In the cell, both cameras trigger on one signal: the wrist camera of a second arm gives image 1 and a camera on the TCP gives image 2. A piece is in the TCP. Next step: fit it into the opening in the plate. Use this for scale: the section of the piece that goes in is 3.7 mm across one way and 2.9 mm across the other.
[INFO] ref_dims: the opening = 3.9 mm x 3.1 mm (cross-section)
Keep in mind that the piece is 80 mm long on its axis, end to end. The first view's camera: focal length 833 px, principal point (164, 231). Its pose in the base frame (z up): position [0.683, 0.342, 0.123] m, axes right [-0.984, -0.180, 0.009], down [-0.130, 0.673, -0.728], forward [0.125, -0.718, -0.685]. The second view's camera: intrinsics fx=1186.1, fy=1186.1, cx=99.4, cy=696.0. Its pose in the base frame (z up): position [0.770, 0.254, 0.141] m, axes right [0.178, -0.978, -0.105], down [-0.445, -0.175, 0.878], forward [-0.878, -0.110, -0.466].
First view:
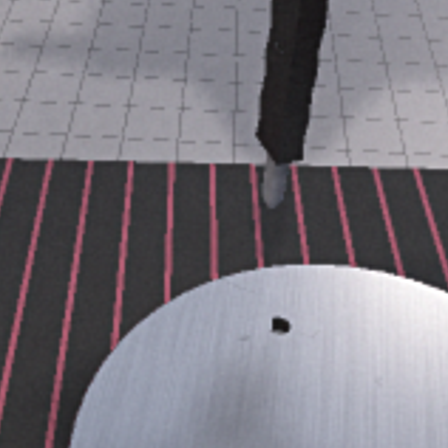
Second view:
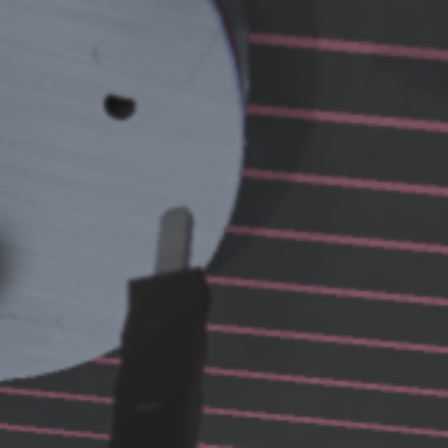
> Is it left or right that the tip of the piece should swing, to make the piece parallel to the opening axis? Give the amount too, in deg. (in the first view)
1° right
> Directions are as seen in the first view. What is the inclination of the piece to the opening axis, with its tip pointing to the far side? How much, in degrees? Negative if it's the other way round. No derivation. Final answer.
0
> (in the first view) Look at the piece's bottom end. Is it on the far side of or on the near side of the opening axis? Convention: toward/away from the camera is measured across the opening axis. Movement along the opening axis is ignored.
far side
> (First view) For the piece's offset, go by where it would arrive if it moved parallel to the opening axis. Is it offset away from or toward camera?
Away
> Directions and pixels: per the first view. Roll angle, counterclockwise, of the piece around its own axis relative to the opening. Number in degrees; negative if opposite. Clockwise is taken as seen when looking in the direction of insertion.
+30
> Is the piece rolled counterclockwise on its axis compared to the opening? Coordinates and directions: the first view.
yes
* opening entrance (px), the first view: (278, 325)
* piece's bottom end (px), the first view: (270, 203)
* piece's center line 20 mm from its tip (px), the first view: (285, 99)
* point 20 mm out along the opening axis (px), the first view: (292, 241)
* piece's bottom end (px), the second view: (177, 212)
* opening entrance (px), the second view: (119, 105)
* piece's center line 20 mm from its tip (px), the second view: (163, 352)
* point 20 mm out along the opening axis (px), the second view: (101, 223)
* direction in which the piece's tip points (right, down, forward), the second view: [0.10, -0.88, 0.46]
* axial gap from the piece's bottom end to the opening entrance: 20.6 mm
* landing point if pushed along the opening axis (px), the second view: (191, 89)
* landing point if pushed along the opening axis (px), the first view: (259, 290)
